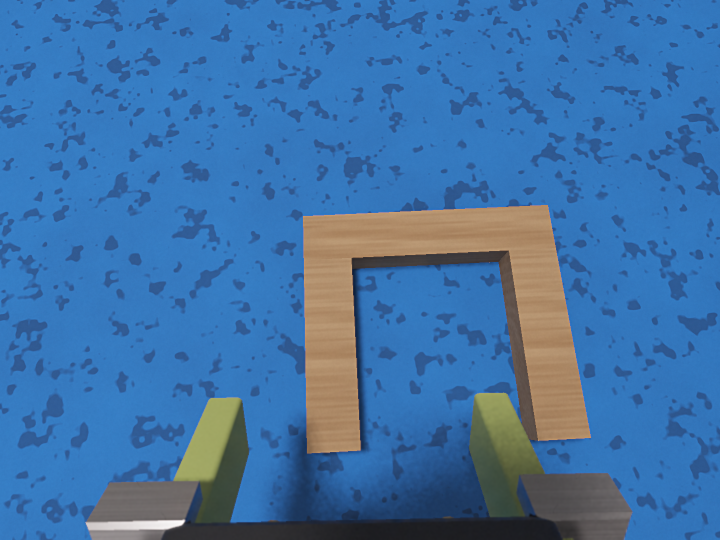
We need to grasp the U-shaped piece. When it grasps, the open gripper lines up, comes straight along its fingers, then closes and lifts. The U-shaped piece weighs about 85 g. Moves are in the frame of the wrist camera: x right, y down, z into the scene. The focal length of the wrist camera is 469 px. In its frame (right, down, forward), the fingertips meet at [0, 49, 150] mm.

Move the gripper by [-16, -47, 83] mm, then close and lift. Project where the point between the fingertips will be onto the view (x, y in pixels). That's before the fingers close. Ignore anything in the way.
[327, 274]

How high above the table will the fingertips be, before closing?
21 mm

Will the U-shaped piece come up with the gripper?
Yes
